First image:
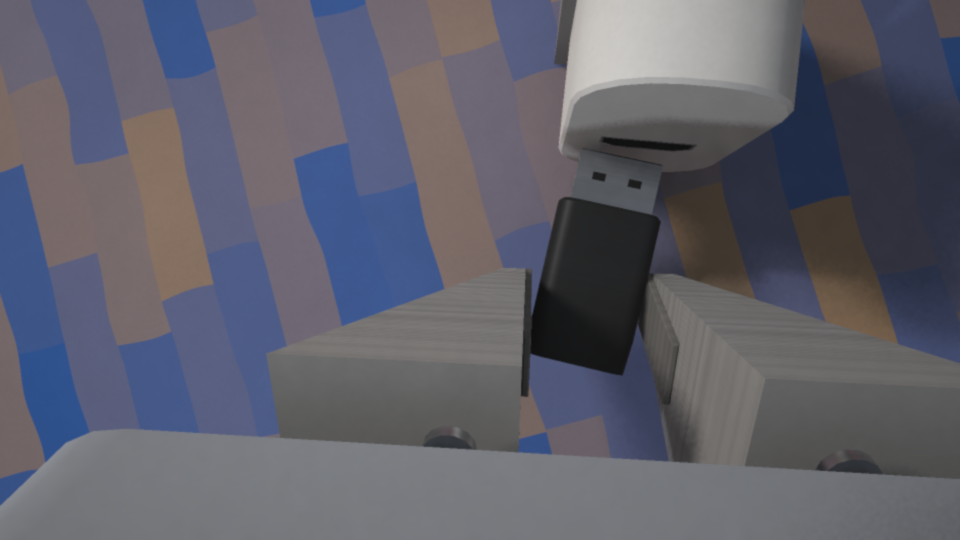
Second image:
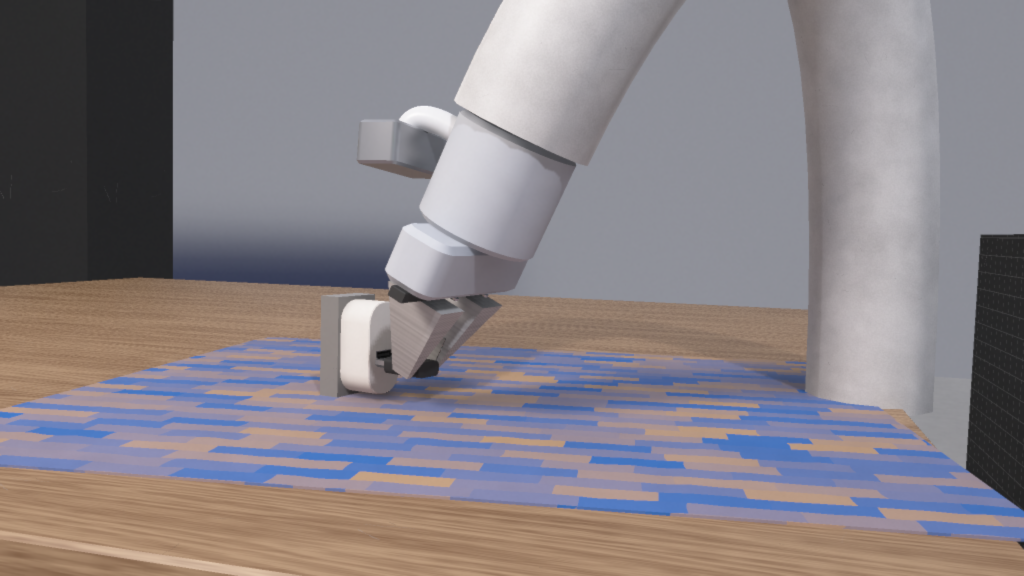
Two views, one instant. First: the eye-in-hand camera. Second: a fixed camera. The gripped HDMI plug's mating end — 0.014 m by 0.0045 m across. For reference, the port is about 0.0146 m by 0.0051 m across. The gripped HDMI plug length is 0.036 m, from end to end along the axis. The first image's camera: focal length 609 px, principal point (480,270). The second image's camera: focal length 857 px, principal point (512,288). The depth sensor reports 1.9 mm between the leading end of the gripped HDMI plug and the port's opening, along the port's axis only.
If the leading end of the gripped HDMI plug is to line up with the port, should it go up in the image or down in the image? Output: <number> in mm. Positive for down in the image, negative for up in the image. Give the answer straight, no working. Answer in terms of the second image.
-4.3
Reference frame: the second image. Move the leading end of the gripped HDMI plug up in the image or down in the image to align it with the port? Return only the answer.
up
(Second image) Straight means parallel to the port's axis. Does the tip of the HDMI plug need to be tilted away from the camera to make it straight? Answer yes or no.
no
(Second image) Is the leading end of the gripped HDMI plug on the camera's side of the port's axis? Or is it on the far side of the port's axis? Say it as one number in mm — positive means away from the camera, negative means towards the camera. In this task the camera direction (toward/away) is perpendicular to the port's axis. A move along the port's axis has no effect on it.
-2.7
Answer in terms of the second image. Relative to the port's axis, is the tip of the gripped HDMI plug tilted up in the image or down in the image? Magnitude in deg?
1° up
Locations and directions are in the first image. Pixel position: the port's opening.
(645,144)
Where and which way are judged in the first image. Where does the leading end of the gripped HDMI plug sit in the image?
(620,158)
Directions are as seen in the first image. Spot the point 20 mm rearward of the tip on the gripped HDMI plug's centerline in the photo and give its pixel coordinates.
(594,270)
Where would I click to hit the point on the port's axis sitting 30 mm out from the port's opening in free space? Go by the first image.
(627,322)
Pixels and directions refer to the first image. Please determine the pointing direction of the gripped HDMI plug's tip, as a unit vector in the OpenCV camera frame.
[0.22, -0.97, 0.00]
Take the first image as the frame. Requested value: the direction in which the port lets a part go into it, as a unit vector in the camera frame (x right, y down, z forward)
[0.11, -0.99, 0.01]
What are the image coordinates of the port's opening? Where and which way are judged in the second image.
(384,354)
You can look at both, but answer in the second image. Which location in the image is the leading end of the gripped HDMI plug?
(383,362)
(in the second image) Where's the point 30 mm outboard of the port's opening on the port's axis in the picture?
(425,359)
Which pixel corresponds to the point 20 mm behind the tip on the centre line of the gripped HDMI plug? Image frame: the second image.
(407,366)
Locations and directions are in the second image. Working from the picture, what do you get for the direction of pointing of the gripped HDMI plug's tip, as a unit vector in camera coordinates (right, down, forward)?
[-0.80, -0.06, 0.60]
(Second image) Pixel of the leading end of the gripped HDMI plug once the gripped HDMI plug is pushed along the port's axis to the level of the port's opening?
(380,361)
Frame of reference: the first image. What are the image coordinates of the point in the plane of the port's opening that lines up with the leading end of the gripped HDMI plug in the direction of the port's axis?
(621,147)
